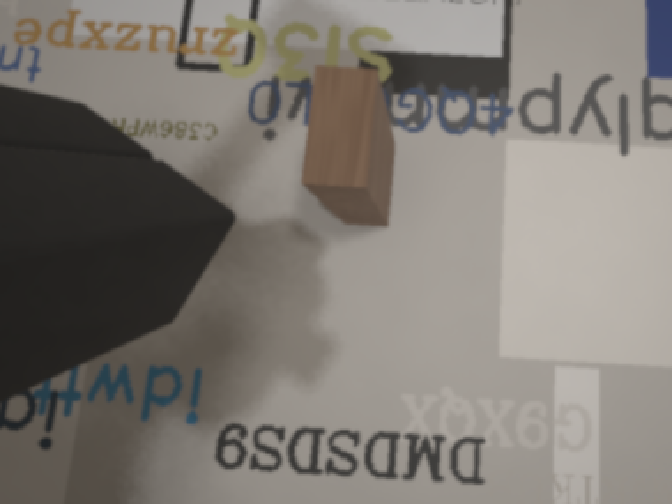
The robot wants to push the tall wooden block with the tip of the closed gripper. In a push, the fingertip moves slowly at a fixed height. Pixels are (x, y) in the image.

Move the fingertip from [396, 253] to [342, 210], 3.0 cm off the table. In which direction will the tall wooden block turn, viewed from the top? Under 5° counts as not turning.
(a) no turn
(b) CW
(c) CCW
b
